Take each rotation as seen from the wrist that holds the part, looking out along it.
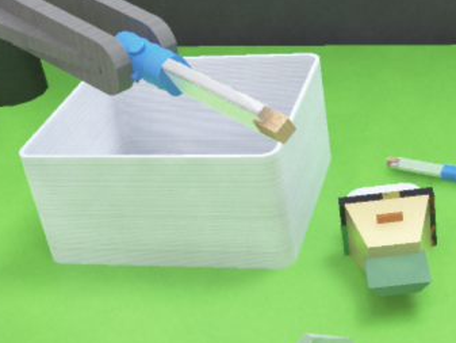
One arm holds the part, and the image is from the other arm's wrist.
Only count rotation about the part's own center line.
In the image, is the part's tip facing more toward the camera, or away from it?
Toward

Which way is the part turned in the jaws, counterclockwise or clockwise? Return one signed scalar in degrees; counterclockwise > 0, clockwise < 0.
-28
